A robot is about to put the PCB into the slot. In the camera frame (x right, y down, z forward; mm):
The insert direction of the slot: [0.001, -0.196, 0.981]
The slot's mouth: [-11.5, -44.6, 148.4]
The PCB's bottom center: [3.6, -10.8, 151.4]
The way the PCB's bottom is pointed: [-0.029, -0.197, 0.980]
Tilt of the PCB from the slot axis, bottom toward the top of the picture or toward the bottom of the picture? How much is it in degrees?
0 degrees
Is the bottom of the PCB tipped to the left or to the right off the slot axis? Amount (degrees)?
2 degrees left
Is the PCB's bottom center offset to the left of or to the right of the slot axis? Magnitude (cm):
1.5 cm right
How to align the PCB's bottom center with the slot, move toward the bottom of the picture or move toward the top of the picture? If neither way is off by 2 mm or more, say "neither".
Up
